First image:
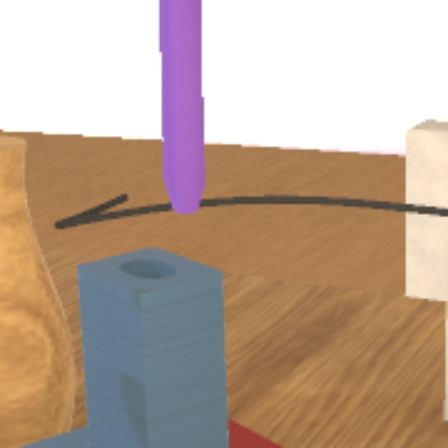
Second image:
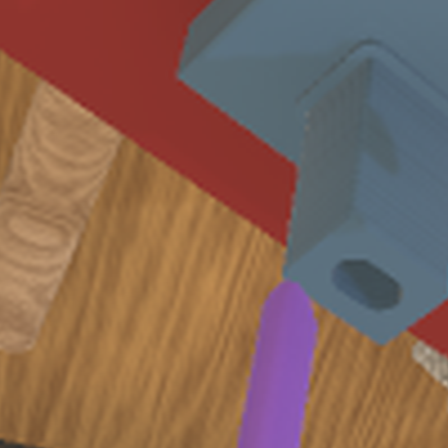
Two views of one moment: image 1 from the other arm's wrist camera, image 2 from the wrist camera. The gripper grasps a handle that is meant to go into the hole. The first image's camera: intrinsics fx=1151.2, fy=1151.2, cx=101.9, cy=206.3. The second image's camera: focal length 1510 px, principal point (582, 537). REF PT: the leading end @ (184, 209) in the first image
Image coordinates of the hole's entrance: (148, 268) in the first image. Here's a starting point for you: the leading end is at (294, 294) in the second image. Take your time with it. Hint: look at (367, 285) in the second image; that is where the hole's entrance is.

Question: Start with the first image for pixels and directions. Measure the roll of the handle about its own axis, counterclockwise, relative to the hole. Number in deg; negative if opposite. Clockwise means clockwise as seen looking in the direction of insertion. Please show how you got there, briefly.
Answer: Across its leading end, its midline runs from (174, 210) to (195, 208)
Matched to the hole, that would run from (176, 211) to (193, 207)
So it's rolled about 22° clockwise
Answer: -22
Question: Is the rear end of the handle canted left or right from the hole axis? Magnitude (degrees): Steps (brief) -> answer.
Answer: Leading end at (184, 209)
20 mm back along its center line: (181, 69)
If it were straight, that would be at (178, 70)
The difference has a component of 2.4 px right
At about 7.2 px/mm, that's 2.4 / 7.2 = 0.3 mm
Its rear end leans asin(0.3 / 20) = 1° that way, so its leading end points left
Answer: Right, 1 degree
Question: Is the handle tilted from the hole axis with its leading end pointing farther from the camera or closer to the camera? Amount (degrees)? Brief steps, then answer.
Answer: If it were straight, the handle would be seen about 76° from end-on
It's seen about 76° from end-on
Its rear end leans 76 - 76 = 0°
Answer: 0 degrees
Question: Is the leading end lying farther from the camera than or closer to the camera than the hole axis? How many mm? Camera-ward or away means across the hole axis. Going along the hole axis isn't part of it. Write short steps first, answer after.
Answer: The first image: leading end at (184, 209), hole at (148, 268)
The second image: leading end at (294, 294), hole at (367, 285)
Let g be the gap along the axis, d the offset away from the first image's camera, and s the offset to the right in the first image
s ≈ 5.8 mm
In the first image it looks 8.2 mm out along the axis: 0.95 g + 0.3 d - 0.01 s = 8.2
In the second image it looks 2.5 mm out along the axis: 0.69 g + 0.68 d + 0.24 s = 2.5
Solving: g = 12.0 mm, d = -10.6 mm
Answer: Closer, 10.6 mm
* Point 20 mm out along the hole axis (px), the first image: (142, 142)
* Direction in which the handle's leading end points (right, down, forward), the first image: [0.04, 0.97, 0.23]
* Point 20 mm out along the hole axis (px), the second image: (355, 390)
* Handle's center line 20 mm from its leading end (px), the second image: (274, 411)
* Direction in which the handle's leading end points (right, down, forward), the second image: [0.01, -0.81, 0.59]
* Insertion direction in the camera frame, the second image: [-0.01, -0.80, 0.60]
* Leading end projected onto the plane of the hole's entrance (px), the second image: (303, 232)
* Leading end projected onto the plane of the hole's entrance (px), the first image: (188, 289)
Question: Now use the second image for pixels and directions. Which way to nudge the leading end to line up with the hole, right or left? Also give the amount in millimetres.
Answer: Right, 9.4 mm
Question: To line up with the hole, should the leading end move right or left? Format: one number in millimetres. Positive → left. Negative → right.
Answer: -9.4
